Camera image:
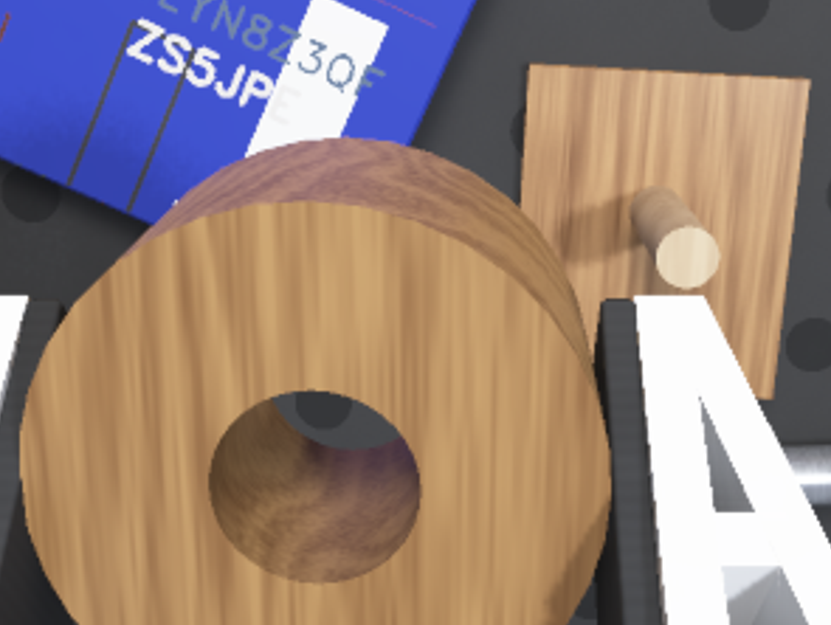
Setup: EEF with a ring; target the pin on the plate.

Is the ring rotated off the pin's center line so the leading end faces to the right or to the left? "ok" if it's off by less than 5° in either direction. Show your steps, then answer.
Leading end at [350, 371]
10 mm back along its center line: [334, 424]
If it were straight, that would be at [337, 419]
The difference has a component of 3.1 px to the left
At about 14.57 px/mm, that's 3.1 / 14.57 = 0.2 mm
Its rear end leans asin(0.2 / 10) = 1° that way, so its leading end points to the right
So: ok

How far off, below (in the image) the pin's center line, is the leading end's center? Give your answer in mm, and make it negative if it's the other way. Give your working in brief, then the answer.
Leading end at [350, 371], pin at [687, 257]
Gap along the axis ≈ 88.8 mm
Pushed straight on, it lands at [406, 168]
Its miss has a component of 89.6 px toward the top of the picture
Scale that way ≈ 6.75 px/mm
Offset = 89.6 / 6.75 = 13.3 mm
So: -13.3

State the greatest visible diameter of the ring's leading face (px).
476 px

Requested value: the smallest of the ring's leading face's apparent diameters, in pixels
441 px

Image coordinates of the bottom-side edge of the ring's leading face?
[357, 582]

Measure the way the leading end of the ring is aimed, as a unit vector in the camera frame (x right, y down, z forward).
[0.01, -0.28, 0.96]
